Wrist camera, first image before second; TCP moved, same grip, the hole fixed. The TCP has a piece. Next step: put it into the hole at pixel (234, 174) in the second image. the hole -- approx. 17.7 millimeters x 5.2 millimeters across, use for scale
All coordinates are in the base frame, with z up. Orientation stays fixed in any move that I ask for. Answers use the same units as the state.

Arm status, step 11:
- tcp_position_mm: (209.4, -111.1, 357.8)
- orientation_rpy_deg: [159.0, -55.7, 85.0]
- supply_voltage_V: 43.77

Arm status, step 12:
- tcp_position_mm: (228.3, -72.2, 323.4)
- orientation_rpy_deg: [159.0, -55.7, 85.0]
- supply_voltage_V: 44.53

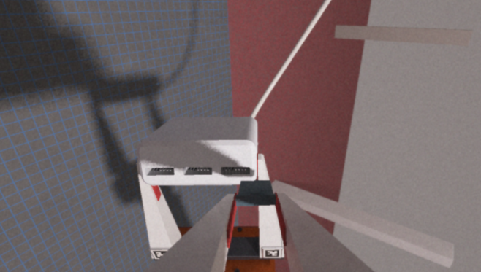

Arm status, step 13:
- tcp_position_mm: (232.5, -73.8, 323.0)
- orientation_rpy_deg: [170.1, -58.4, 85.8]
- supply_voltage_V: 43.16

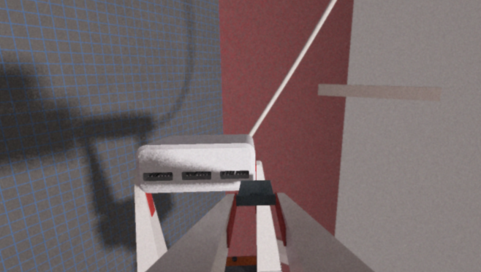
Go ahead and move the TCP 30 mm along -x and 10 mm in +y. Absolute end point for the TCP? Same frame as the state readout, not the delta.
(202.5, -63.8, 323.0)
